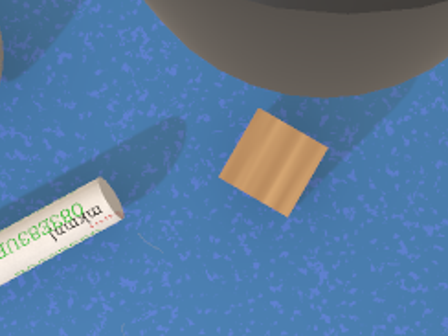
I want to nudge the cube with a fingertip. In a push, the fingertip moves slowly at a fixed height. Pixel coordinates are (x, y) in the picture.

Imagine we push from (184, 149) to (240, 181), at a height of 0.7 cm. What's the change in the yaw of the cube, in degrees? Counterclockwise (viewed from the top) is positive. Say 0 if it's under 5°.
17
